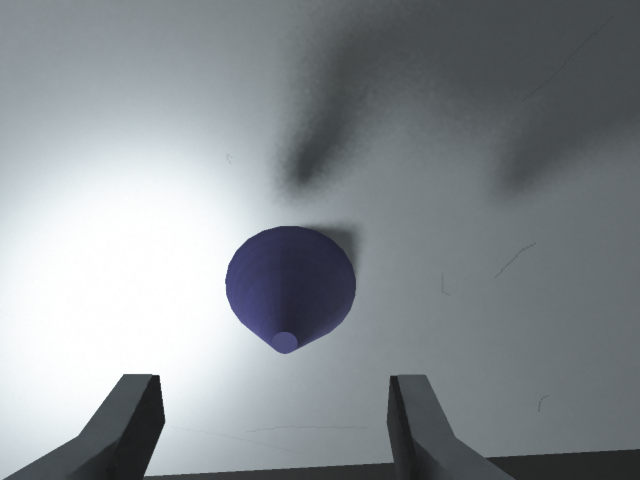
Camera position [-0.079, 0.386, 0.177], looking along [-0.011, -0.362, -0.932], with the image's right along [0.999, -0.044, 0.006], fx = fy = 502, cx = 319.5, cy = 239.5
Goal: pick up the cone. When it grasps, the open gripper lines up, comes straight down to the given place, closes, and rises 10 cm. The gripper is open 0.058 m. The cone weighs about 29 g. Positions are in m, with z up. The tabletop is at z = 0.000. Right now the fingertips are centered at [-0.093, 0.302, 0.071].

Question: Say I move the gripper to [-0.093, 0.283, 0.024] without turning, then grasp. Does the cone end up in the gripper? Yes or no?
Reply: No

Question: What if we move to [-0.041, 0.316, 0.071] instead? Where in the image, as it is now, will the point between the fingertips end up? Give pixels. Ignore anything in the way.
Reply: [482, 342]

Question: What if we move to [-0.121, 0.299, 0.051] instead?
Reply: [190, 366]

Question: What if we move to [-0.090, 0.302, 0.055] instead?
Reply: [292, 361]

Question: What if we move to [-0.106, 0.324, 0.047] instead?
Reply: [231, 282]
